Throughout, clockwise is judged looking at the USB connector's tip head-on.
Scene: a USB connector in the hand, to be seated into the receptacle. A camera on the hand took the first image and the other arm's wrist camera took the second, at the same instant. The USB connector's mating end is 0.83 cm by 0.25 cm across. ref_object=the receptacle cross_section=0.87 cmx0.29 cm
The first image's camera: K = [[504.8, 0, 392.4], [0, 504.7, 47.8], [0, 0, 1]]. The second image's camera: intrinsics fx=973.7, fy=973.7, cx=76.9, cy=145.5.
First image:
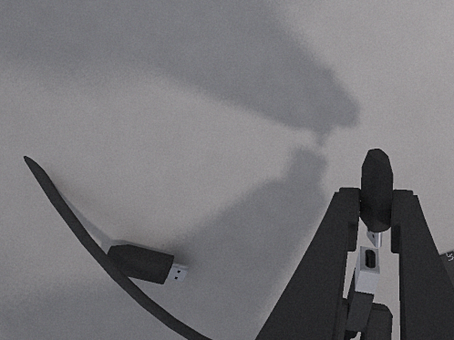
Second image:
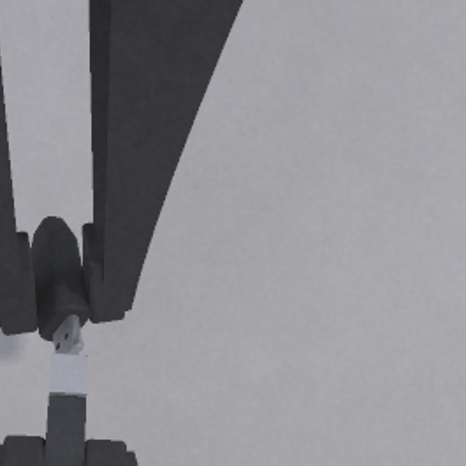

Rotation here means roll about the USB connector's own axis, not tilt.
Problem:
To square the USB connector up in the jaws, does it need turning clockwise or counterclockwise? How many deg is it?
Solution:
counterclockwise, 28°
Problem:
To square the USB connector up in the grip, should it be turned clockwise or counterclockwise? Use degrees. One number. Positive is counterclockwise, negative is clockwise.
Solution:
28
